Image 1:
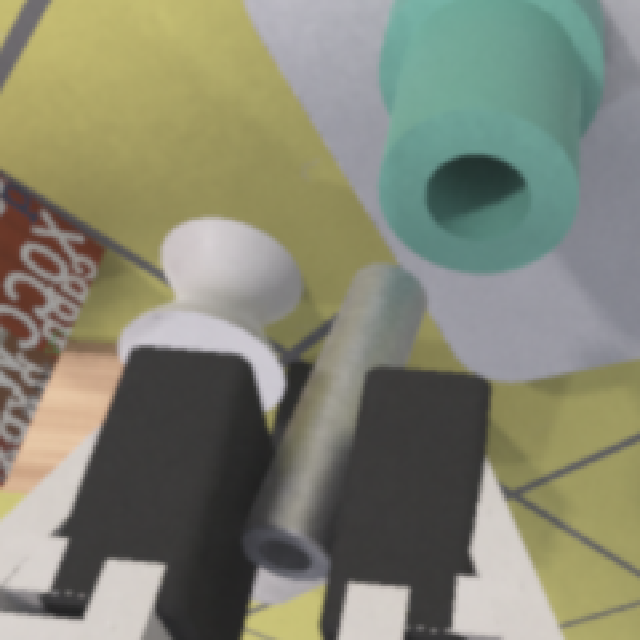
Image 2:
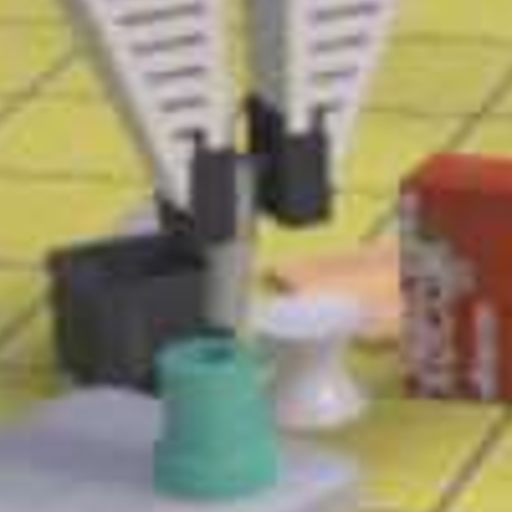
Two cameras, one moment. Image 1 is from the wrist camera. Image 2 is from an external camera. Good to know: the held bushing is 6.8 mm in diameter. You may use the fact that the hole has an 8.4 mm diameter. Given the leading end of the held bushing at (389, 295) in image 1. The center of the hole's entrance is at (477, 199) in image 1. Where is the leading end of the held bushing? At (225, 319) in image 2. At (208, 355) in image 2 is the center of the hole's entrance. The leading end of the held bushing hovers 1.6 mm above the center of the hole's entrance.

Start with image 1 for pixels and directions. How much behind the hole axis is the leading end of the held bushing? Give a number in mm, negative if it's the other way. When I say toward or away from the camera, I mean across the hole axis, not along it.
10

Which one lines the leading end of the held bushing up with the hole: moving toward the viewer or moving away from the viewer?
Toward

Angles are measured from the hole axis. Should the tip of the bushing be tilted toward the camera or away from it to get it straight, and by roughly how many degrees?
Toward the camera, 3.3°

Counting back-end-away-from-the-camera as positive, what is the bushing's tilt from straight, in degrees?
-3.3 degrees

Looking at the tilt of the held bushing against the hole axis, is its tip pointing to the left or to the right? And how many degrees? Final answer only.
Right, 8.1°

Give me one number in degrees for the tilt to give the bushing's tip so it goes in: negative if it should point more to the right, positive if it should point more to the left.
+8.1°

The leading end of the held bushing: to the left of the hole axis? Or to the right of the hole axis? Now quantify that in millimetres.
Left, 6 mm

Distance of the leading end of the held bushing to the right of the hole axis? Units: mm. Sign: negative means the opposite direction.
-6

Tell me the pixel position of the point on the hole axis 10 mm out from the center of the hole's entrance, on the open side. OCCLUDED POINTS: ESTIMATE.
(467, 291)

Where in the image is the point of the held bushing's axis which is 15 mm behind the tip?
(339, 421)

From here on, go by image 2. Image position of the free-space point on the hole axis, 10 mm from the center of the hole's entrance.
(205, 296)

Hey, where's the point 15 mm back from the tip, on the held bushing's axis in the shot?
(234, 232)

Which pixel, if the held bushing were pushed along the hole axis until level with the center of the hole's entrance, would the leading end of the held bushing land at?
(225, 328)

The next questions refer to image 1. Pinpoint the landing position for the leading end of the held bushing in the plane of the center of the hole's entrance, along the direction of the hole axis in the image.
(392, 281)

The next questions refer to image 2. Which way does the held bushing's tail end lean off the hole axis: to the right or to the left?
Right

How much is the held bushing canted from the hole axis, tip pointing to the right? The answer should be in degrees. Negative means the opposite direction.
-8.7

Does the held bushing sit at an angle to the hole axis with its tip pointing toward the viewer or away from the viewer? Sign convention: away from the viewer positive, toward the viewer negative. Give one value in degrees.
0.9
